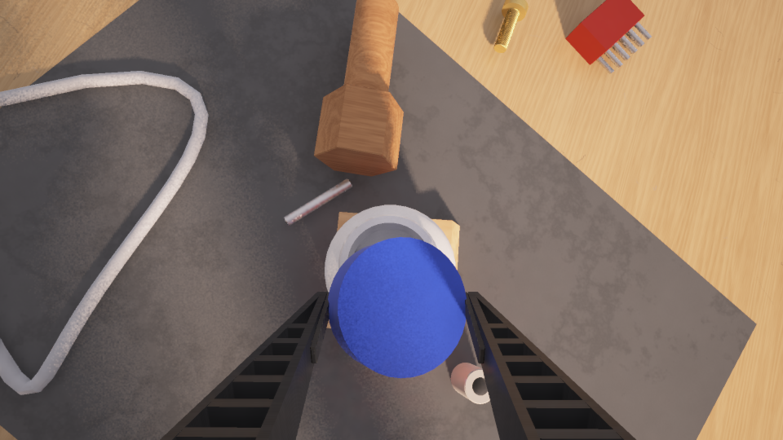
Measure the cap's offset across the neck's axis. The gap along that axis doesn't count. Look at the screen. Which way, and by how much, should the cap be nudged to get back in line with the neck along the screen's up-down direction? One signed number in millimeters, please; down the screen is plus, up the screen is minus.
-16.5 mm
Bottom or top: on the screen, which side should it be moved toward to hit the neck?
top
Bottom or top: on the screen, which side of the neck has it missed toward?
bottom
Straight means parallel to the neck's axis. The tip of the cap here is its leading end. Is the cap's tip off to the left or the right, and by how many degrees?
The left, 20.1°
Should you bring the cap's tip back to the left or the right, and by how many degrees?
The right, 20.1°
